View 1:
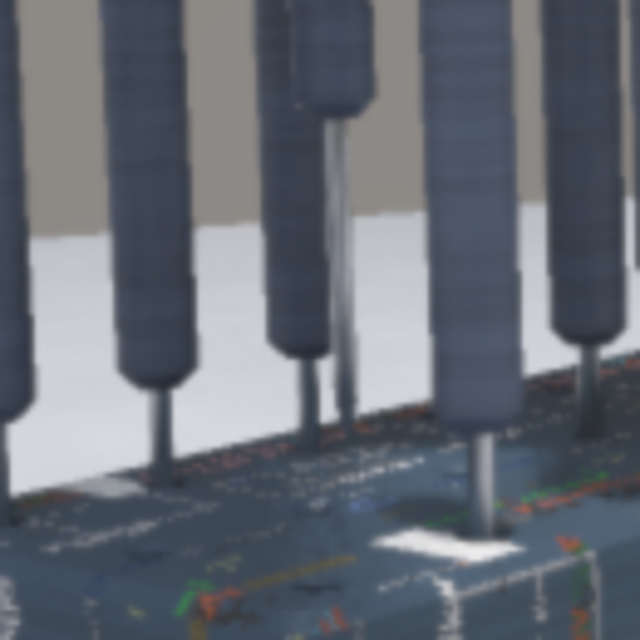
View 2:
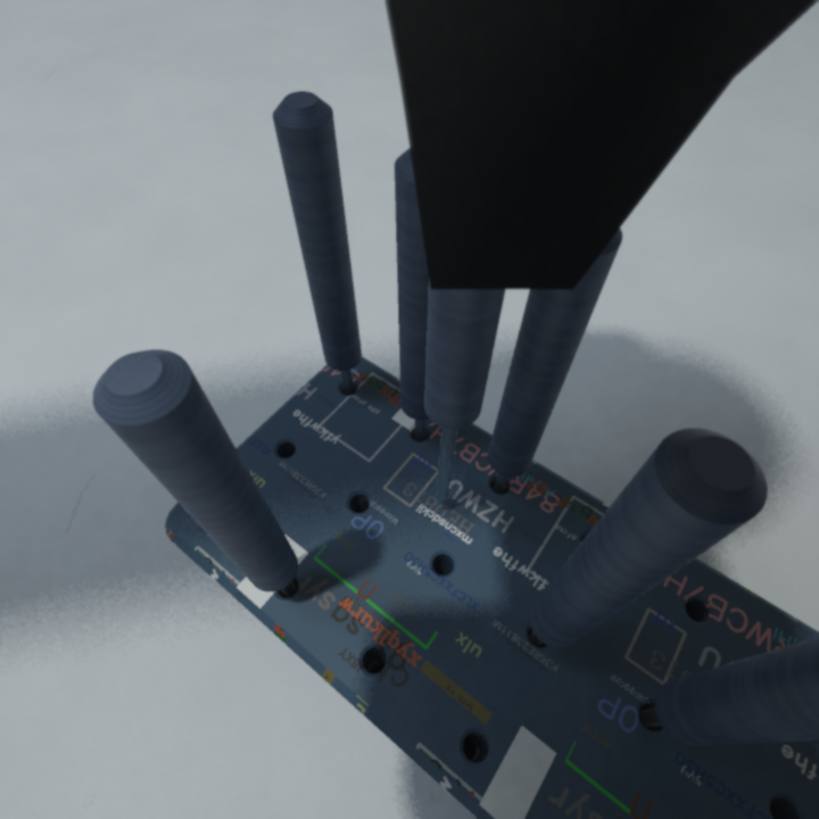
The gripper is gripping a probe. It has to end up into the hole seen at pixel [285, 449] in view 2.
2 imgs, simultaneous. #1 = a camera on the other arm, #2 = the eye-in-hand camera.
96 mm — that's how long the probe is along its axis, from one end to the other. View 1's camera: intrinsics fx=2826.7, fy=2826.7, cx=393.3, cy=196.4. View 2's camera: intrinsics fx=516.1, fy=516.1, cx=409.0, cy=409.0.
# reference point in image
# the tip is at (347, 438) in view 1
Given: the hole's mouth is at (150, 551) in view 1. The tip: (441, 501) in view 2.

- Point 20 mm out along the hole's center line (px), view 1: (141, 350)
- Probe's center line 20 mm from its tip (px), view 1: (340, 258)
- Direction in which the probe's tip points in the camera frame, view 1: [0.04, 0.99, 0.11]
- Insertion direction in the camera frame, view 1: [0.04, 0.99, 0.11]
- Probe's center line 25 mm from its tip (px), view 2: (448, 444)
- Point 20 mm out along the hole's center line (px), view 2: (266, 401)
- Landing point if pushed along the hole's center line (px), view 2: (440, 508)
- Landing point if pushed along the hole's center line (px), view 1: (348, 472)
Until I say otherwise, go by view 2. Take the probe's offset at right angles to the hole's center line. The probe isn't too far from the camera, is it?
No, it isn't.
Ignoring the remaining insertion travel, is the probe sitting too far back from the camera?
No.
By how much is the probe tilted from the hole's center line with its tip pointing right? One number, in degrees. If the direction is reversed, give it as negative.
0
